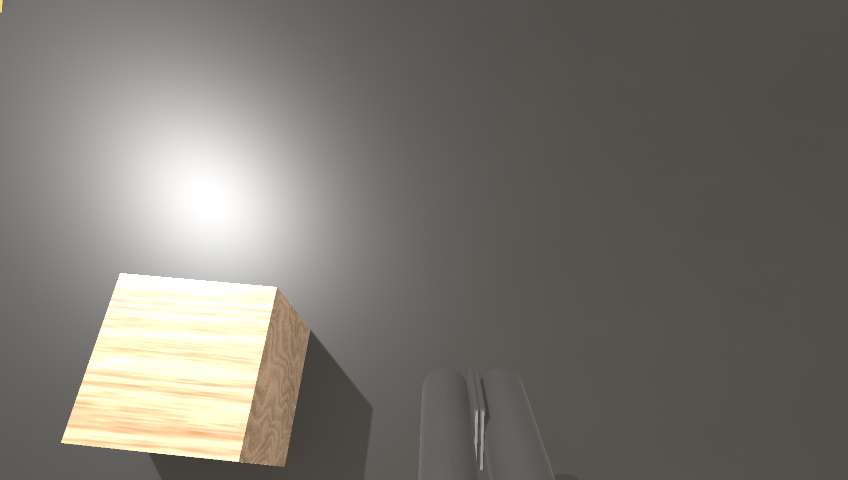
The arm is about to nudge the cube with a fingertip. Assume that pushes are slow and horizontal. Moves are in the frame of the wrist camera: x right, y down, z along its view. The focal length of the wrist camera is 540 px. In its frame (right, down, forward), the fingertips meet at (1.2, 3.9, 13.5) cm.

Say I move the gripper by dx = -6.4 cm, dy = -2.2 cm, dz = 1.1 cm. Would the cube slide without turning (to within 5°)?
No.

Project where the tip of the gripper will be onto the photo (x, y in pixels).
(233, 300)

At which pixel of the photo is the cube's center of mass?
(207, 376)

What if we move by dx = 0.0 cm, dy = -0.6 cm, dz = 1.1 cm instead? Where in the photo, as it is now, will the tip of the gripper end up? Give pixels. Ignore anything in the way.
(468, 360)
